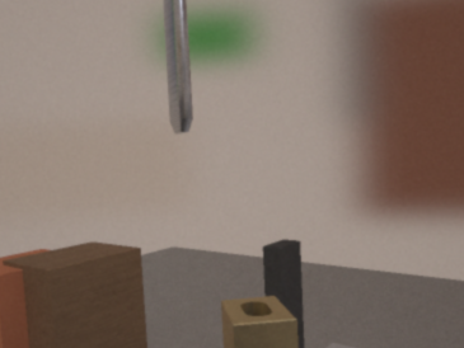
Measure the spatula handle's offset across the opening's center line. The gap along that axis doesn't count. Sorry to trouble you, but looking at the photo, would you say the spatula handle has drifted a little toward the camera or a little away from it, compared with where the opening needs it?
away
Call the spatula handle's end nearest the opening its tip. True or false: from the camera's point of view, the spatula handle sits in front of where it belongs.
False
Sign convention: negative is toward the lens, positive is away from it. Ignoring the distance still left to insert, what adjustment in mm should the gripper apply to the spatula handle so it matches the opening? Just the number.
-4.2
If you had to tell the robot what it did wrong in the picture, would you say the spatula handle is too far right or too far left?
I'd say it's too far left.
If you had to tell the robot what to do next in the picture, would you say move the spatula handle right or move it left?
I'd say move it right.
